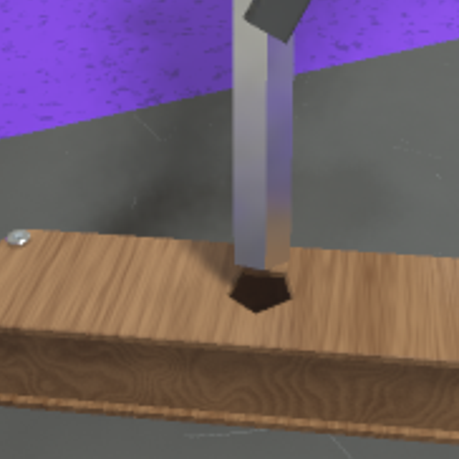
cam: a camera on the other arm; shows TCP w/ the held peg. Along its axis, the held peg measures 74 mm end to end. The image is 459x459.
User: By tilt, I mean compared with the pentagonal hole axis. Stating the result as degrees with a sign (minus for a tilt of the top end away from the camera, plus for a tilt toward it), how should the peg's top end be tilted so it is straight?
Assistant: +18°

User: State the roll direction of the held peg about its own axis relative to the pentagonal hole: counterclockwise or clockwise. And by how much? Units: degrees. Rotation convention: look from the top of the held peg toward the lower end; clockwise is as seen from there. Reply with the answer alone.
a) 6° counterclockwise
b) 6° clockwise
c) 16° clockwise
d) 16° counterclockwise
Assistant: d

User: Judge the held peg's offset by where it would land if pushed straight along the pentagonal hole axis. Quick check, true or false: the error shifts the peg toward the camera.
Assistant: False

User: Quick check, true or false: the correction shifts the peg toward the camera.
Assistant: True

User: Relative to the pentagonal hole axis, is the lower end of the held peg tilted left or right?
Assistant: left

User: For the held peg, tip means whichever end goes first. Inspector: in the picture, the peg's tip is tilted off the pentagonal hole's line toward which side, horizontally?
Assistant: Left
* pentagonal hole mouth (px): (260, 287)
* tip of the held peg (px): (261, 258)
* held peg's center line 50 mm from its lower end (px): (262, 50)
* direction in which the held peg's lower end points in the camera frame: [-0.02, 0.96, 0.28]
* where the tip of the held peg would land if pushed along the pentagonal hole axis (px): (261, 279)
